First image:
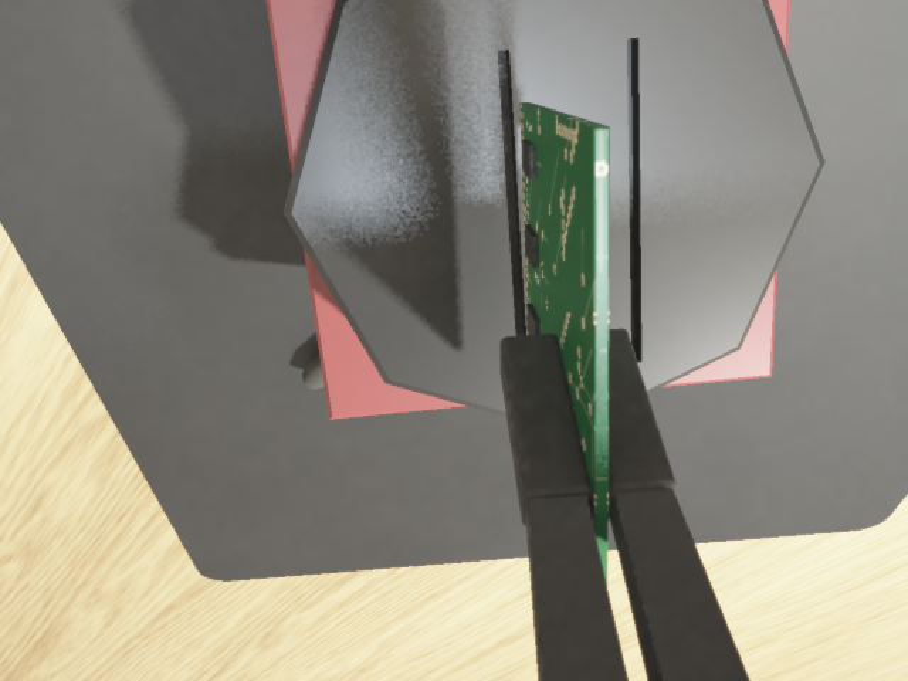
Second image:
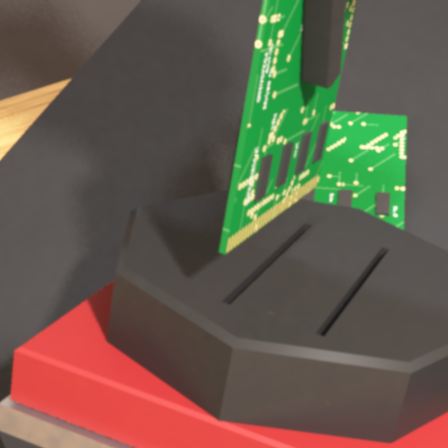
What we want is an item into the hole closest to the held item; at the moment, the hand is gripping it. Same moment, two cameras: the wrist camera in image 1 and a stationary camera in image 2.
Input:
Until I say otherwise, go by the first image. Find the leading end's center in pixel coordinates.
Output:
(529, 283)
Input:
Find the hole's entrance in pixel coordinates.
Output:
(514, 222)
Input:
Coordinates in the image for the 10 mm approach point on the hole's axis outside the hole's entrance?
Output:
(520, 232)
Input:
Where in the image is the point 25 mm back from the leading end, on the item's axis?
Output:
(549, 323)
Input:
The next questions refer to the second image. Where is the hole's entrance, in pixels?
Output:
(271, 259)
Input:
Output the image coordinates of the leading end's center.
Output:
(273, 216)
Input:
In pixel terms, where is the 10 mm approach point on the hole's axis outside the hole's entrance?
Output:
(278, 226)
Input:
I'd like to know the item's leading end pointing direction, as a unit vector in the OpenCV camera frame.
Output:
[-0.19, 0.89, 0.41]
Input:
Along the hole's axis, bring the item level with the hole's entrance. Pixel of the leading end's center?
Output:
(262, 270)
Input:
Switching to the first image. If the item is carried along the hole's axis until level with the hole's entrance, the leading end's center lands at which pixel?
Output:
(519, 263)
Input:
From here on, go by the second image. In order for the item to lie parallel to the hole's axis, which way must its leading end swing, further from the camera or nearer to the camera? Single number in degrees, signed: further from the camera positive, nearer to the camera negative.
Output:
+1
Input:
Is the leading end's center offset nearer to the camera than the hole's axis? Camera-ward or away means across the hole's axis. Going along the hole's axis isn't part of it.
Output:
yes
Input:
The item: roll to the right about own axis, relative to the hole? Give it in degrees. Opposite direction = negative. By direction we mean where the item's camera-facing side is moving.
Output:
-2
